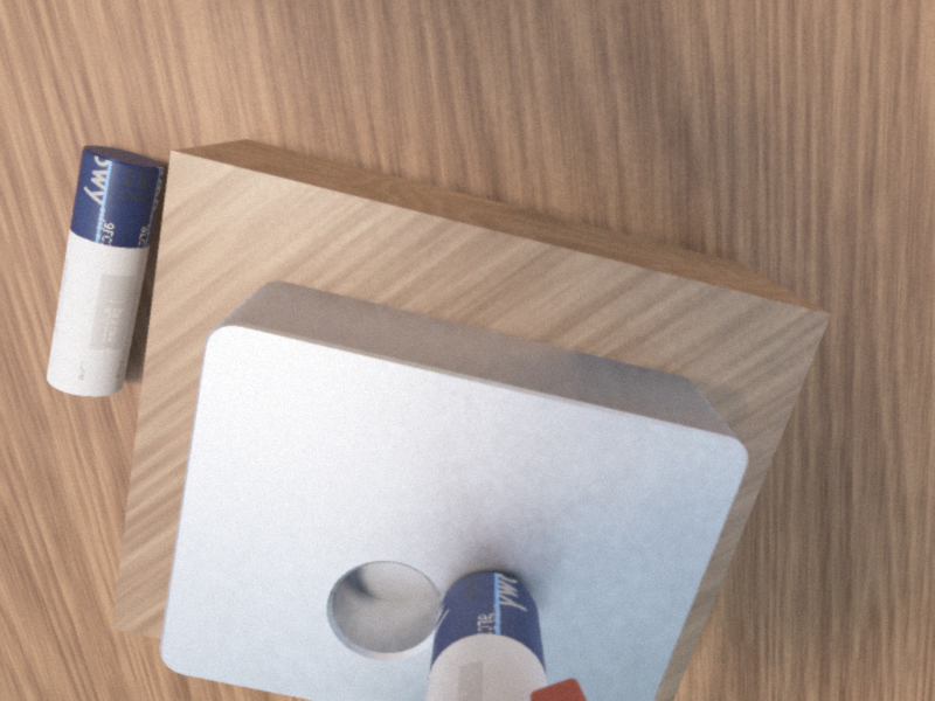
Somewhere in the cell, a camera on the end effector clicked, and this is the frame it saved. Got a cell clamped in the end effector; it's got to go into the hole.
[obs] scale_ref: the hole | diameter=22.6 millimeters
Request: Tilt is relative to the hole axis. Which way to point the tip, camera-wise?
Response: Toward the camera.

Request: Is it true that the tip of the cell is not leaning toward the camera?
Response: Yes

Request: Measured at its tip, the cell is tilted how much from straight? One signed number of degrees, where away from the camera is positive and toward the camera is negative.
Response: +8°

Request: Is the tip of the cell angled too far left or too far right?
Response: Too far right

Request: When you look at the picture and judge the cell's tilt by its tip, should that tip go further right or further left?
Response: The tip should go further left.

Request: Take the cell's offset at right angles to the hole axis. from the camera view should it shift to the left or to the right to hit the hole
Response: to the left

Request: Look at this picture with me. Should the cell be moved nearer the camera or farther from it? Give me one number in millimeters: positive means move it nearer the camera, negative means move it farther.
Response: -1.5 mm

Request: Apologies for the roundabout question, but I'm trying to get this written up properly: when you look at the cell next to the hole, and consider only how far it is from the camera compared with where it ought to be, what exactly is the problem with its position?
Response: It's too close to the camera
